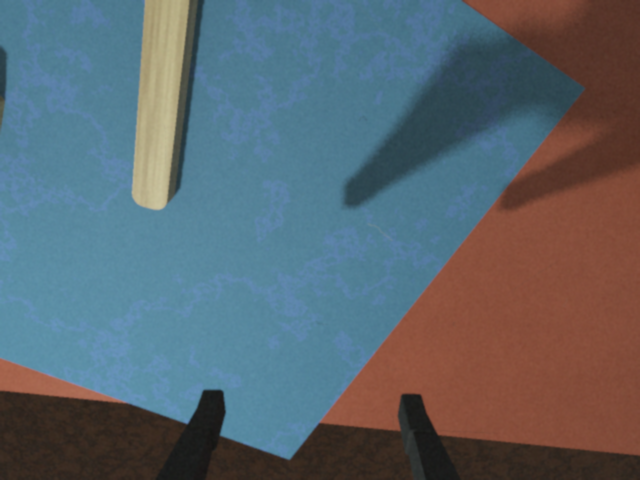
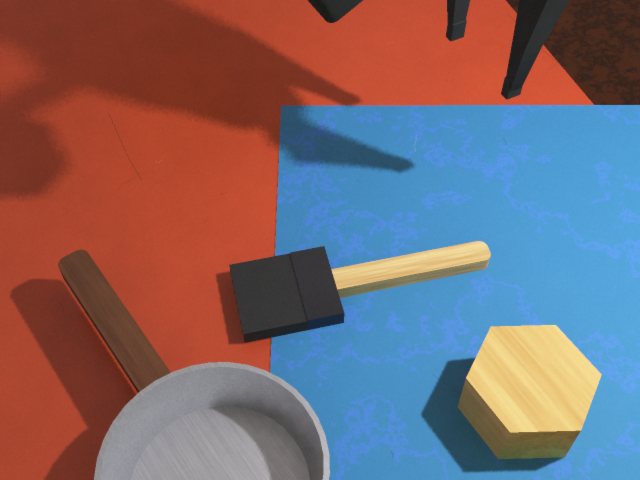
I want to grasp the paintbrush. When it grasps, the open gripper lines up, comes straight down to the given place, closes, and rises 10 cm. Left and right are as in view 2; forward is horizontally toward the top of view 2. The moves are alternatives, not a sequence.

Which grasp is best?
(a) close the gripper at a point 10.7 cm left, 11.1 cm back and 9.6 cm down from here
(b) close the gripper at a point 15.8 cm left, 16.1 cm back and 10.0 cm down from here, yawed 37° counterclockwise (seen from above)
(a)

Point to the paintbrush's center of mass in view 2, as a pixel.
[332, 284]
